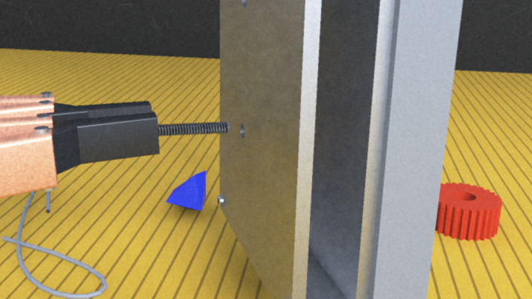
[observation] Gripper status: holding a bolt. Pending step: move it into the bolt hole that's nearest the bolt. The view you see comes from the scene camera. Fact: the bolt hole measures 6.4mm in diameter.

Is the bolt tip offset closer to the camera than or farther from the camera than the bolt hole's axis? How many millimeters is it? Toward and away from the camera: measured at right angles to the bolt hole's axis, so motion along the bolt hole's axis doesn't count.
3.1 mm closer
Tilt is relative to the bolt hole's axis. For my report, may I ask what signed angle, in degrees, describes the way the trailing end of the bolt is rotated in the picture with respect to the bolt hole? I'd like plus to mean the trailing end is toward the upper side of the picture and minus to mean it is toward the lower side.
+2°
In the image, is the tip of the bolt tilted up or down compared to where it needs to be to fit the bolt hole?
down
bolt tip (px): [227, 127]
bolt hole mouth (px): [242, 130]
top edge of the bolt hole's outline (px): [242, 122]
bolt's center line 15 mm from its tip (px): [190, 128]
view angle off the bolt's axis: 74°
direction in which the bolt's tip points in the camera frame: [0.95, -0.04, 0.31]
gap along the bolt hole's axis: 6.8 mm
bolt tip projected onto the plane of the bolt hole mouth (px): [244, 126]
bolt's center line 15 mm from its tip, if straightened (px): [190, 129]
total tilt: 3°
